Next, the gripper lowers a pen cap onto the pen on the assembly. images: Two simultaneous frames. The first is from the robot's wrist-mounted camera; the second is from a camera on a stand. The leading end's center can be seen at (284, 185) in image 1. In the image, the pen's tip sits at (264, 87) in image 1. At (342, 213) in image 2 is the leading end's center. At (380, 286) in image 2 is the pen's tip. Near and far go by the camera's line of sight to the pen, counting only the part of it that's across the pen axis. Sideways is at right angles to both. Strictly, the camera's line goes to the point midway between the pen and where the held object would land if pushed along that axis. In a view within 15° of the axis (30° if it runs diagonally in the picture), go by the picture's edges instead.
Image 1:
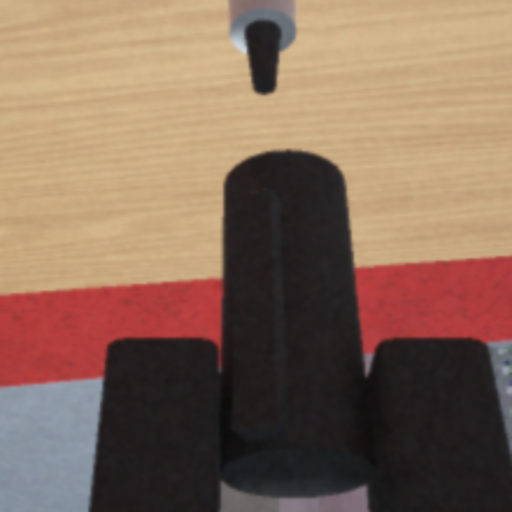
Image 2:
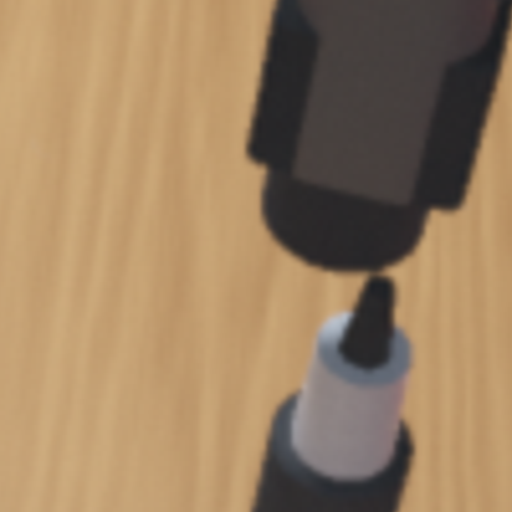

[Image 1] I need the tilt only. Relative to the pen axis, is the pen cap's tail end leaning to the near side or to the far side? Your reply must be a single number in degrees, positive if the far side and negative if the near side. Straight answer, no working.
0
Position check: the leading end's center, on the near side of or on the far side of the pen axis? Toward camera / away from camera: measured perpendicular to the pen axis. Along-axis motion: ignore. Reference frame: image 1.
far side
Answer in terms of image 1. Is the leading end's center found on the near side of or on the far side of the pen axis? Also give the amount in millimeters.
far side, 5.0 mm
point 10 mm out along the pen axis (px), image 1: (266, 149)
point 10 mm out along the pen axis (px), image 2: (397, 220)
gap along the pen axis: 11.8 mm
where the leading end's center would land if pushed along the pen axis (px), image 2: (324, 291)
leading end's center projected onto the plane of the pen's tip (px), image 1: (281, 111)
